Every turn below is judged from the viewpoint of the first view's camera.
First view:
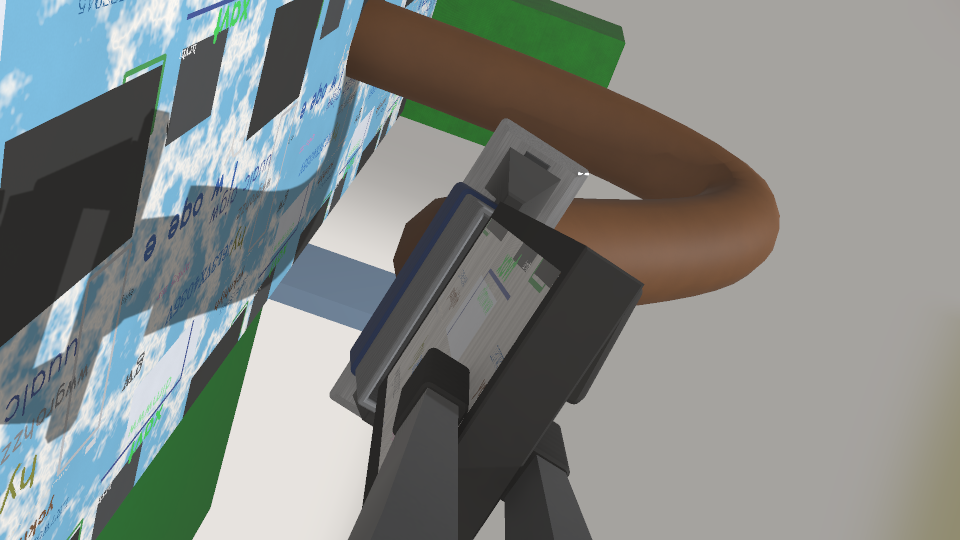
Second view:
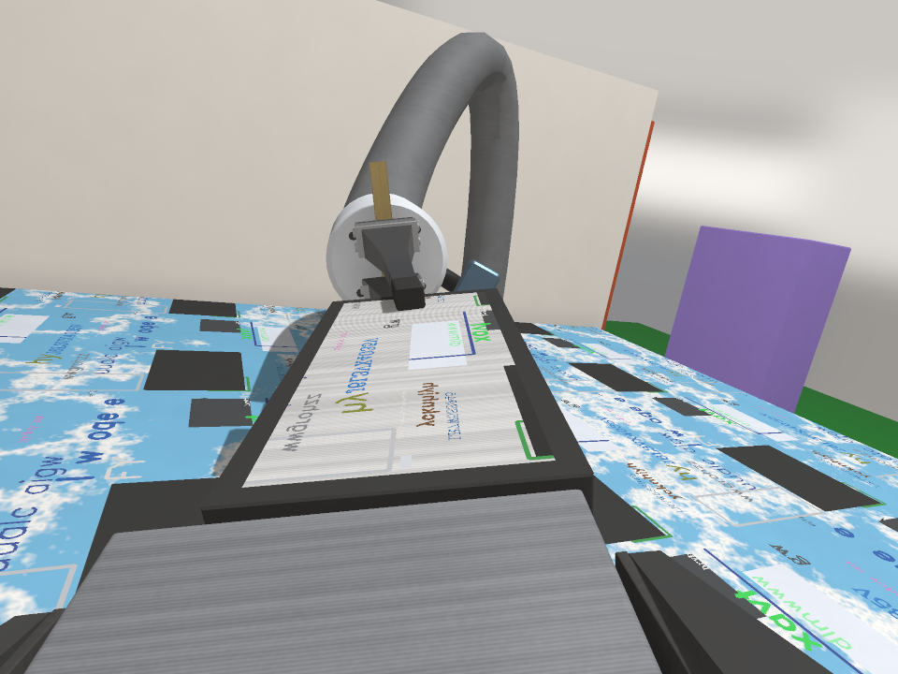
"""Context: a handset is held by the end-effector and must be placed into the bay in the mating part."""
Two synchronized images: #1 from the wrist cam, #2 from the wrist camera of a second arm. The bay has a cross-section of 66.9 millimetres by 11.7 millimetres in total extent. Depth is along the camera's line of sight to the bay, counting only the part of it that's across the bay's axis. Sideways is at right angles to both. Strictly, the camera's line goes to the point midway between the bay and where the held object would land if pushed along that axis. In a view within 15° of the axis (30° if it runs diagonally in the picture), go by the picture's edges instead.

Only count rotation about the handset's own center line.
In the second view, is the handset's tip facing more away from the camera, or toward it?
toward
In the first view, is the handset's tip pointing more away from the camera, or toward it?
away
